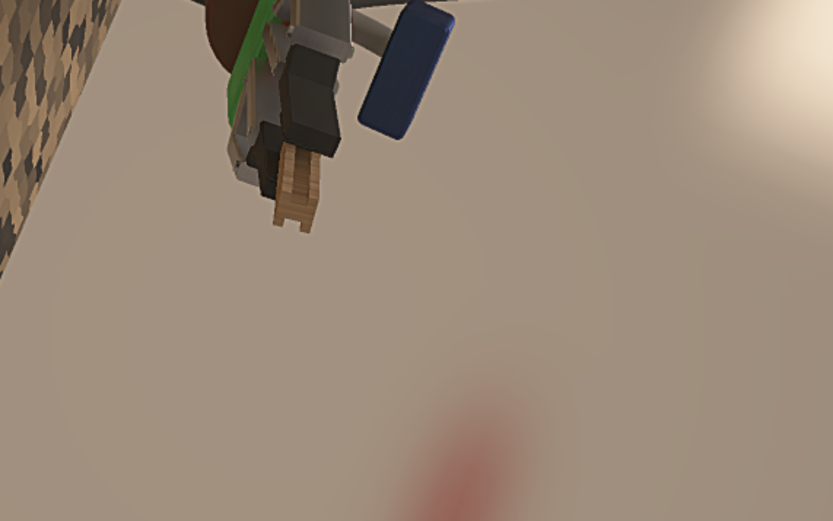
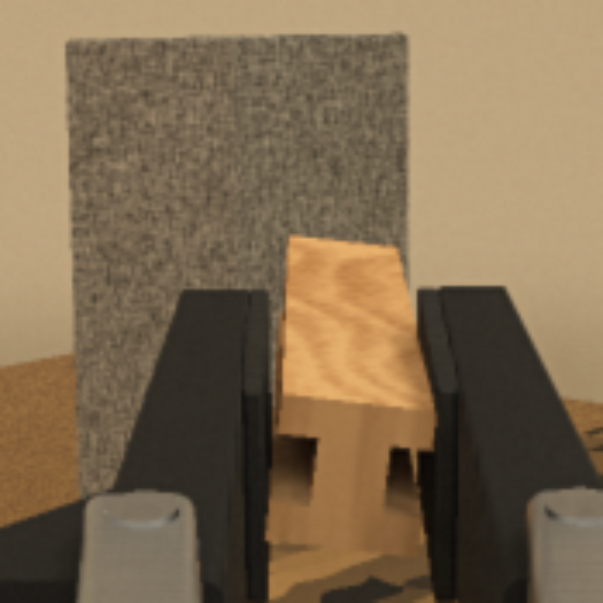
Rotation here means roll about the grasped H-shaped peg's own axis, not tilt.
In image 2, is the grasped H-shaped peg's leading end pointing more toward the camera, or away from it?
Away
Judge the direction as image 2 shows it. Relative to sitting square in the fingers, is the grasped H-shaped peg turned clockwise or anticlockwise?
Clockwise
